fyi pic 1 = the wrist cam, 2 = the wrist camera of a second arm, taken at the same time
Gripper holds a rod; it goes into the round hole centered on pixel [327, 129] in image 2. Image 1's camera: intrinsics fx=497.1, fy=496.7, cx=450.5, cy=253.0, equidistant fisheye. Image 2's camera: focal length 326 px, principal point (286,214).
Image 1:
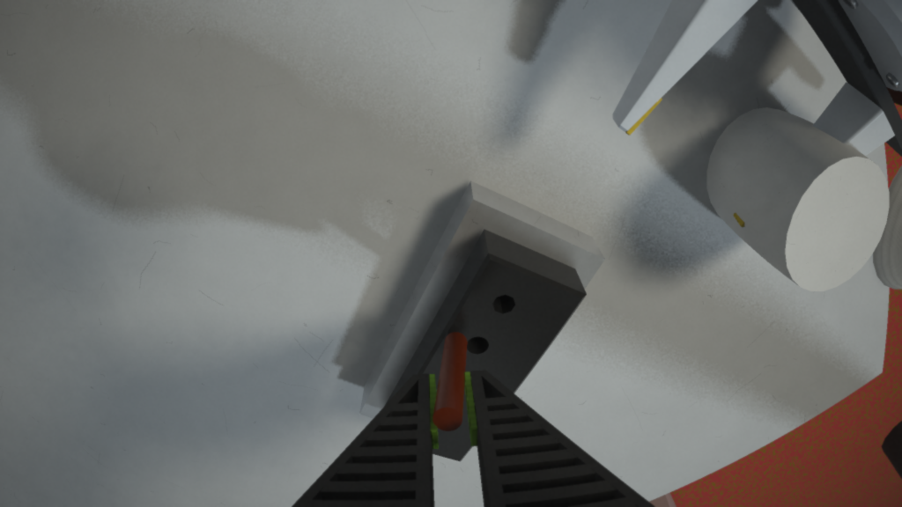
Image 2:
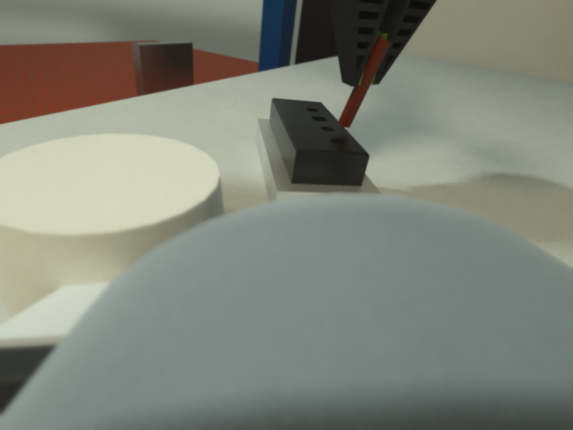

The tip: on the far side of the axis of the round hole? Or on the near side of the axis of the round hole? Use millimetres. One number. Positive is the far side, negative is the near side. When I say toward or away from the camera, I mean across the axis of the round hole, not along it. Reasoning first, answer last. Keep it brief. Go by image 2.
Image 2: tip at (344,124), round hole at (327,129)
Image 1: tip at (455,342), round hole at (477,345)
Let g be the gap along the axis, d the offset away from image 2's camera, and s the offset to the right in image 2
s ≈ 8.5 mm
In image 2 it looks 4.1 mm out along the axis: 0.96 g + 0.29 d - 0.01 s = 4.1
In image 1 it looks -6.9 mm across the axis (right is positive): -0.78 d - 0.63 s = -6.9
Solving: g = 3.8 mm, d = 2.0 mm
So: 2.0
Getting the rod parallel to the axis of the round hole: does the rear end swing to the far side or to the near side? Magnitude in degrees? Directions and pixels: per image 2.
Far side, 6°
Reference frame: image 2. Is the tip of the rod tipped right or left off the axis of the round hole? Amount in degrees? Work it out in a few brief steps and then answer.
Tip at (344,124)
30 mm back along its center line: (369,70)
If it were straight, that would be at (357,65)
The difference has a component of 12.8 px right
At about 2.02 px/mm, that's 12.8 / 2.02 = 6.3 mm
Its rear end leans asin(6.3 / 30) = 12° that way, so its tip points left
So: Left, 12°
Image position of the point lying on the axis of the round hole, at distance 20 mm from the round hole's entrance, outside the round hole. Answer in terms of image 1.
(481,386)
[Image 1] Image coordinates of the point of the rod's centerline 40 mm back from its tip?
(448,409)
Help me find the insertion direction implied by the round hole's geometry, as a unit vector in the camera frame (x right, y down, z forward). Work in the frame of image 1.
[-0.01, -0.48, 0.88]
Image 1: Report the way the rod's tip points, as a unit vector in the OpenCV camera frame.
[0.06, -0.27, 0.96]
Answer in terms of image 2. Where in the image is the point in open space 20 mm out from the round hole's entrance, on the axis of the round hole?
(334,91)
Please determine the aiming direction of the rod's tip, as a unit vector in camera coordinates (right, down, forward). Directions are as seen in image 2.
[-0.30, 0.71, 0.63]
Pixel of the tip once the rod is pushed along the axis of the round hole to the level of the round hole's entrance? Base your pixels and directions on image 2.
(342,130)
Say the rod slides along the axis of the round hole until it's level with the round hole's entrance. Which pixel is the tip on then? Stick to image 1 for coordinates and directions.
(455,335)
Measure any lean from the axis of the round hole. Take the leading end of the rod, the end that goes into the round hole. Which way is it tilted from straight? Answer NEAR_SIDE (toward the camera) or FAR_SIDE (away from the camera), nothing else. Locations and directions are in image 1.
FAR_SIDE
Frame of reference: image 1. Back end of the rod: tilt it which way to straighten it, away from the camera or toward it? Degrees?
Away from the camera, 13°
